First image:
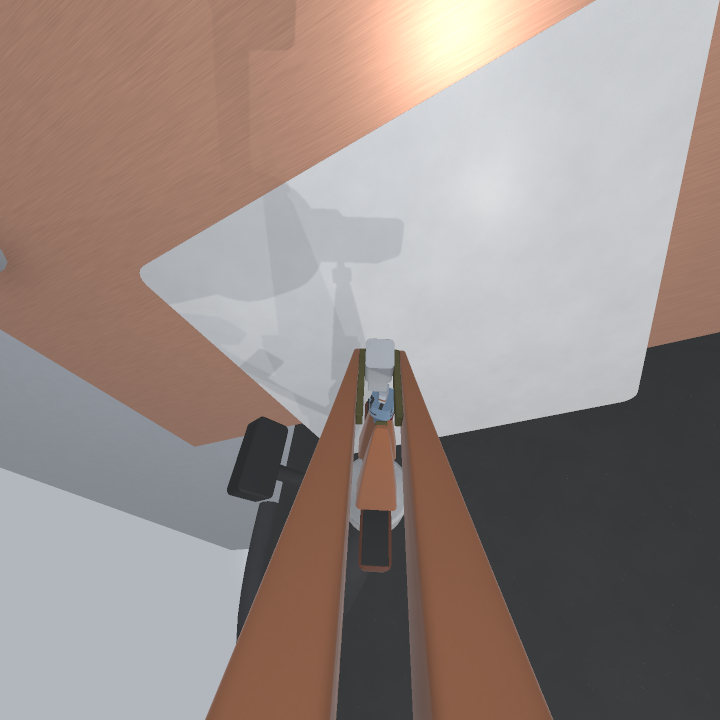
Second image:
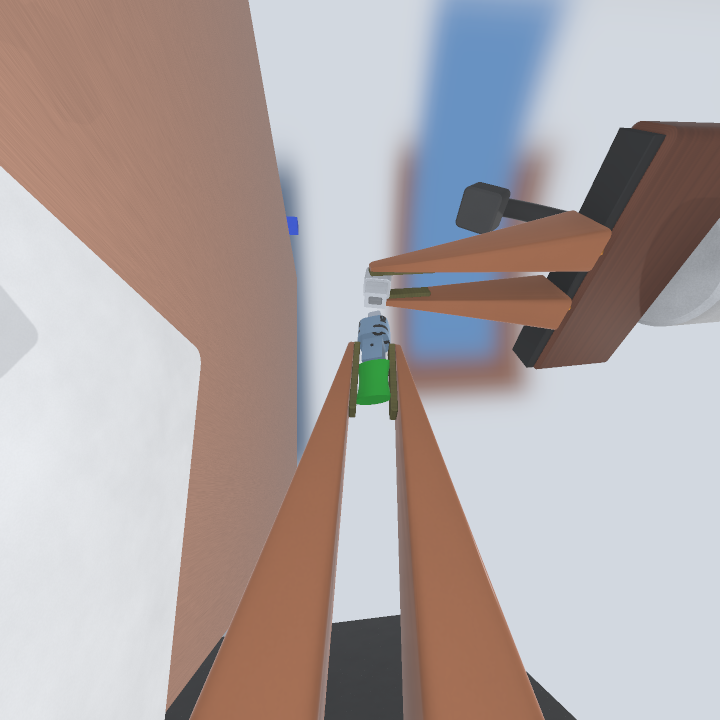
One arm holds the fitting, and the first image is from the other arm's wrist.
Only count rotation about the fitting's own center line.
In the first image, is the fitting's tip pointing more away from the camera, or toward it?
Toward
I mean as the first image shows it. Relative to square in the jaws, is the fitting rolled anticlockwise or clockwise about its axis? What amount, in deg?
Clockwise, 18 degrees
